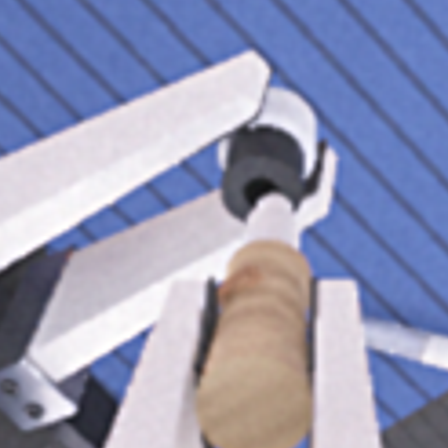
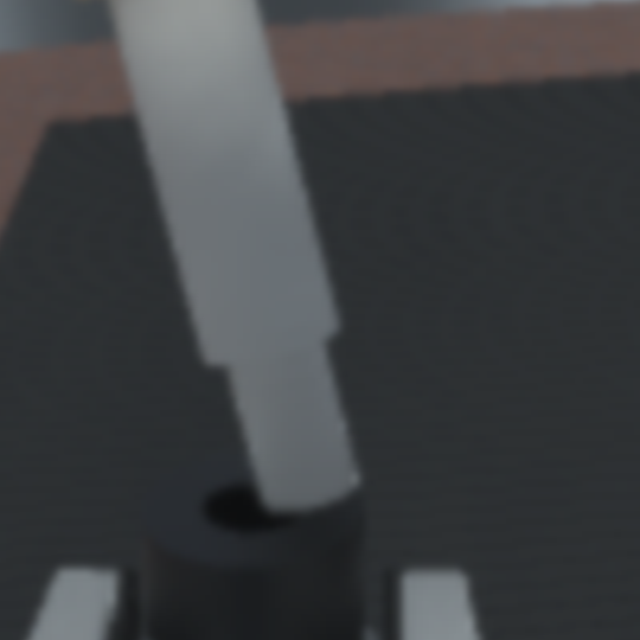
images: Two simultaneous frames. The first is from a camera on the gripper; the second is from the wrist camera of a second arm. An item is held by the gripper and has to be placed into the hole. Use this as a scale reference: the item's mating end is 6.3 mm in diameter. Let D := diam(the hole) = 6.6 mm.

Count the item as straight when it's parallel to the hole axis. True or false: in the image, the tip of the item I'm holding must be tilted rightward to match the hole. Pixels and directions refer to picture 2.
False

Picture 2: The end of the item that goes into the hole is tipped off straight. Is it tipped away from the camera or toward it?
toward

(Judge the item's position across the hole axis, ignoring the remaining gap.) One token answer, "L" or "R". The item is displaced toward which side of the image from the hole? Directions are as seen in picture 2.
R

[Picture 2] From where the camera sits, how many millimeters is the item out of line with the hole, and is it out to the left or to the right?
4.0 mm, to the right

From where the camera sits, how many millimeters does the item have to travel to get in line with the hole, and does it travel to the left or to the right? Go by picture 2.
4.0 mm, to the left
